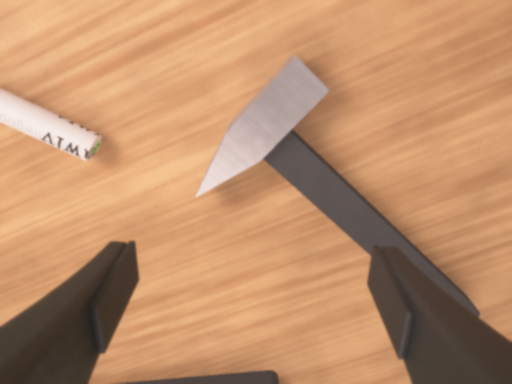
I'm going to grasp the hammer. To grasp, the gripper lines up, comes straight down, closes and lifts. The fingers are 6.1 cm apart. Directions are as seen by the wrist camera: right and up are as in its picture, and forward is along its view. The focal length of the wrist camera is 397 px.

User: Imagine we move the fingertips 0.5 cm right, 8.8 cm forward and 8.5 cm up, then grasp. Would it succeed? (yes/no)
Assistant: no

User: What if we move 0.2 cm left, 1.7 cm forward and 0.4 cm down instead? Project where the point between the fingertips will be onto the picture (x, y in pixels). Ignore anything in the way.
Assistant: (248, 264)

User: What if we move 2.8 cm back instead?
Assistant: (252, 287)

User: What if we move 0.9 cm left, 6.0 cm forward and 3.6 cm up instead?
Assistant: (232, 150)

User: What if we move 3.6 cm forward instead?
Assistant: (254, 244)

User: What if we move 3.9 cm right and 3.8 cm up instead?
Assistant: (402, 116)

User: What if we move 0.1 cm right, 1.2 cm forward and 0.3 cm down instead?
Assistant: (256, 265)

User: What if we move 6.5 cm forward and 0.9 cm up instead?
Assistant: (254, 215)
